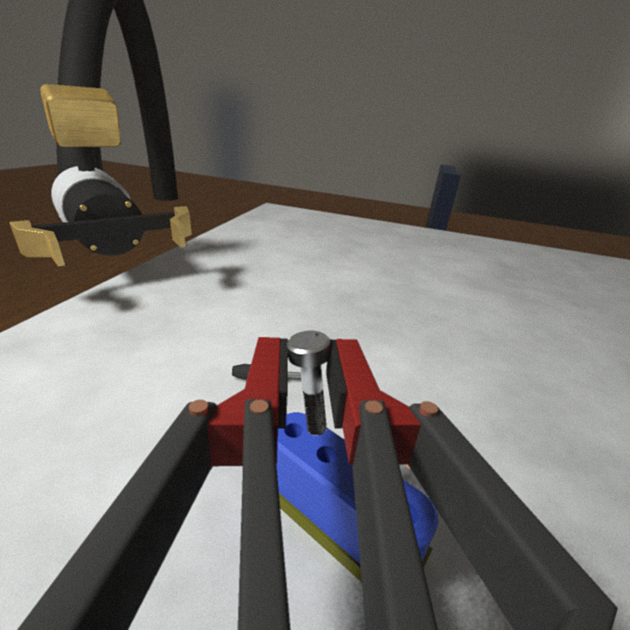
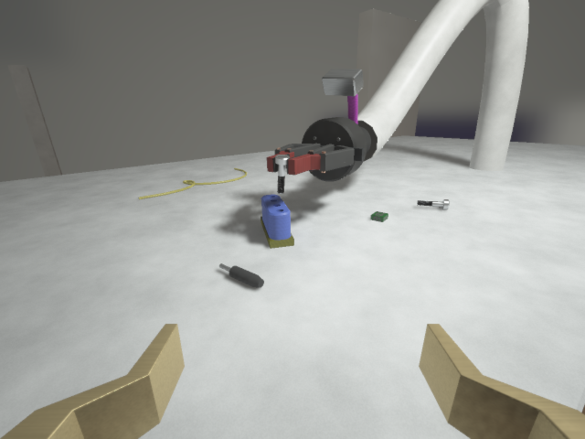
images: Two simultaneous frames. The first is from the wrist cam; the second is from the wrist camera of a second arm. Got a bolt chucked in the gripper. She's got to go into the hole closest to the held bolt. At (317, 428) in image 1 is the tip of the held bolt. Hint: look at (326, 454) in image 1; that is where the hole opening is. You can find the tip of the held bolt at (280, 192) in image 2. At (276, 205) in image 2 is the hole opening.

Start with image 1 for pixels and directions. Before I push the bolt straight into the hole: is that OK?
No. Swing the bolt's upper end 10° to the right and 2° nearer to the camera, pivoting on its lower end. Shift the bolt 5.2 mm to the right and 1.7 mm further from the camera. Then push it straight in.

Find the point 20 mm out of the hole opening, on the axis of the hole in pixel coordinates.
(331, 419)

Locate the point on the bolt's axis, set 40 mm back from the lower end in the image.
(308, 341)

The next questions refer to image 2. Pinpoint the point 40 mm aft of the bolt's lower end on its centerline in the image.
(282, 157)

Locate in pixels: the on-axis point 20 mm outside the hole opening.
(276, 188)

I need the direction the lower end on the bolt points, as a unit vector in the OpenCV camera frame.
[-0.07, 0.86, 0.50]

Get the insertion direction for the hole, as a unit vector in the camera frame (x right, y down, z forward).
[0.02, 0.93, 0.36]

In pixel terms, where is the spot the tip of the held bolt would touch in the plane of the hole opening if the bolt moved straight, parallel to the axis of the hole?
(281, 205)

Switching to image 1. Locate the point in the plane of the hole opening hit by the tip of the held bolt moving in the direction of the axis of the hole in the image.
(313, 455)
